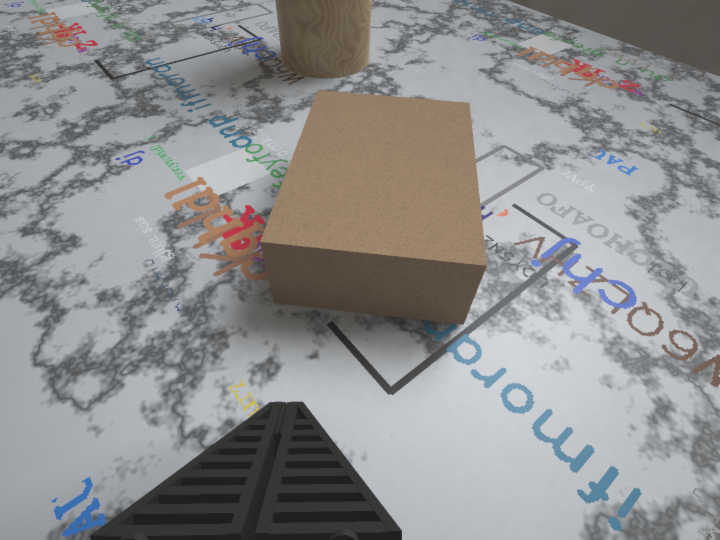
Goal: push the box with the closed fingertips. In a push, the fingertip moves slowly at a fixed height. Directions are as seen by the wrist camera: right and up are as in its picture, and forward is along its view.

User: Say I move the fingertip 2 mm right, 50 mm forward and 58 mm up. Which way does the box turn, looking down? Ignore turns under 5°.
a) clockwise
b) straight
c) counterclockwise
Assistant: a

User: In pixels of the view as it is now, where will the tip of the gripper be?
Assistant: (314, 233)

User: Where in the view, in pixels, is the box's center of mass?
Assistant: (381, 192)

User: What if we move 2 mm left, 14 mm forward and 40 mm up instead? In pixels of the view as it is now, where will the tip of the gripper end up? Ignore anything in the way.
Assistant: (289, 278)

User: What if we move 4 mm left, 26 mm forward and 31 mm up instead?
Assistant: (288, 305)
